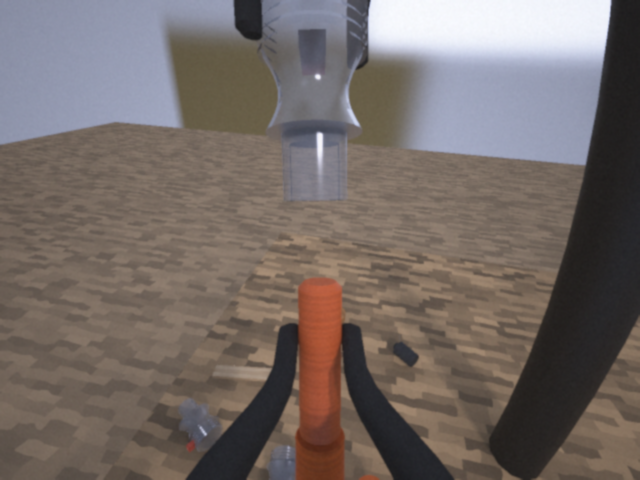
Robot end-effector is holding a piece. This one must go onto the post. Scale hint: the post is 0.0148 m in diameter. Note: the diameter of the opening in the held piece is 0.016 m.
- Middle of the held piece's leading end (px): (315,200)
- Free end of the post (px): (320,281)
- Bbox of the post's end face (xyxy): [304, 277, 335, 285]
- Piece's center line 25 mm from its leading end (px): (313,122)
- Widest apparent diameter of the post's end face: 32 px
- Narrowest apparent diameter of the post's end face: 9 px
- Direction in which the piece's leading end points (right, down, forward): [0.02, 0.99, 0.15]
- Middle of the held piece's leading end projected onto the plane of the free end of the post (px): (315,279)
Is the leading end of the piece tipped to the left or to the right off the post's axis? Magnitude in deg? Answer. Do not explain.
1° right
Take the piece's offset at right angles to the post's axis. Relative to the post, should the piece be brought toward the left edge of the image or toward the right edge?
It should be brought toward the right edge.
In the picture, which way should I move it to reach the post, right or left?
right
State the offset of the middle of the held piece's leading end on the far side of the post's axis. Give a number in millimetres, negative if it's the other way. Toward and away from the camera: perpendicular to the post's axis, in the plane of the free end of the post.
2.4
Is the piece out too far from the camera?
Yes
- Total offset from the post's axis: 2.8 mm
